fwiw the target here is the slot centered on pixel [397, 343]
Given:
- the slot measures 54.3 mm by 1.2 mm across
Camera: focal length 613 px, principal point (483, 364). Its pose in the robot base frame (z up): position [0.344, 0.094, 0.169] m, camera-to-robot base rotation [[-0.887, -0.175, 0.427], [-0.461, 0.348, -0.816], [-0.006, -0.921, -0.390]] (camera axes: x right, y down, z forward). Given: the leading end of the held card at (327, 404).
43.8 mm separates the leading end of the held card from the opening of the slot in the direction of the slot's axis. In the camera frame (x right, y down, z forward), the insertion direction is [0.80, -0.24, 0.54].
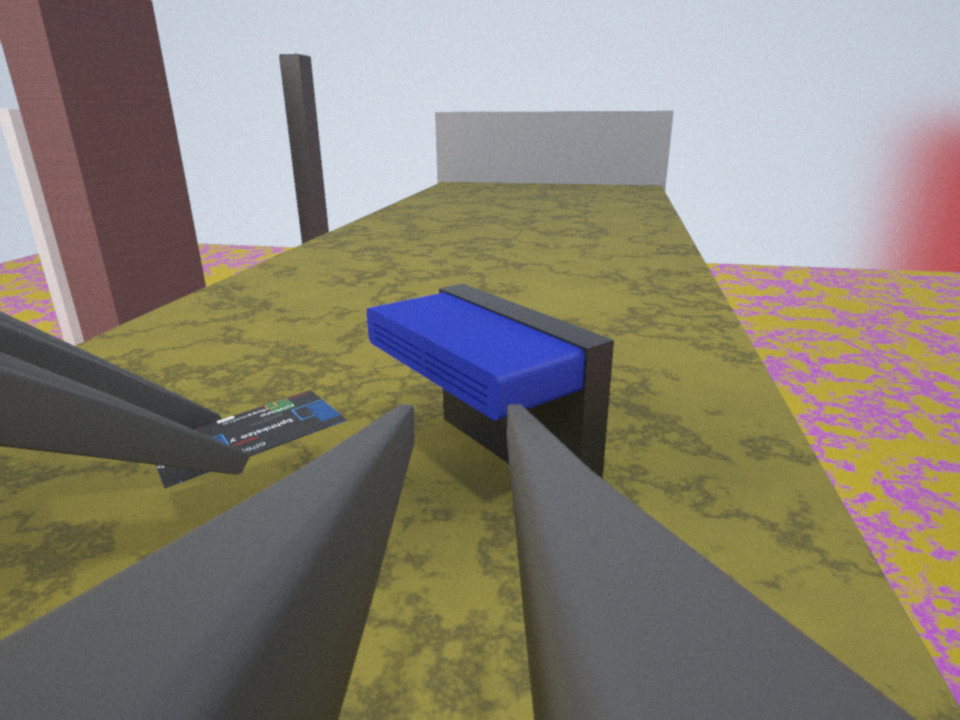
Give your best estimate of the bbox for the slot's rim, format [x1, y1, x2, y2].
[375, 330, 421, 359]

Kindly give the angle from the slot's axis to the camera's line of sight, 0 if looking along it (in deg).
64°

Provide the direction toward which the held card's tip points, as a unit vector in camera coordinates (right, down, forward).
[0.82, -0.30, 0.49]

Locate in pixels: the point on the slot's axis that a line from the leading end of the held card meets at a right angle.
(323, 362)

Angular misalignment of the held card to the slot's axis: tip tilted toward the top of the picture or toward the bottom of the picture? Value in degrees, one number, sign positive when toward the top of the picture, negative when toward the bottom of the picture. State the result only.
4

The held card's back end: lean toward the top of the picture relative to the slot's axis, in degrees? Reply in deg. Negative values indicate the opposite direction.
-4

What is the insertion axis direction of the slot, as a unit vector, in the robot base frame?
[-0.44, -0.90, 0.00]

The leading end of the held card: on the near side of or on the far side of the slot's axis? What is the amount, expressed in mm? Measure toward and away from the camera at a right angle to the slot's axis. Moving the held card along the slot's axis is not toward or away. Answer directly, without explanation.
Far side, 11.1 mm

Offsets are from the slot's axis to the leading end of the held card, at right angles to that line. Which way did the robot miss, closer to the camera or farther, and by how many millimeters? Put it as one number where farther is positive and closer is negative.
+11.1 mm

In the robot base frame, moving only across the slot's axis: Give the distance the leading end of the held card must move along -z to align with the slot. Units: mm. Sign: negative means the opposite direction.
-24.7

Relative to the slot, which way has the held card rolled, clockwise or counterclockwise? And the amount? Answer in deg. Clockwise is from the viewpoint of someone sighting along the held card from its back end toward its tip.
Counterclockwise, 5°

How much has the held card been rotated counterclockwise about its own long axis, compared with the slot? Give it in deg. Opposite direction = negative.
5

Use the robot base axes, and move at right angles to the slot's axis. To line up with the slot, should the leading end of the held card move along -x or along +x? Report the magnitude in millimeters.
-x, 0.6 mm

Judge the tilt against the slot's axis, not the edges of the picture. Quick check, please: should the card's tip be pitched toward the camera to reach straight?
No

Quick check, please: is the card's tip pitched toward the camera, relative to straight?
Yes
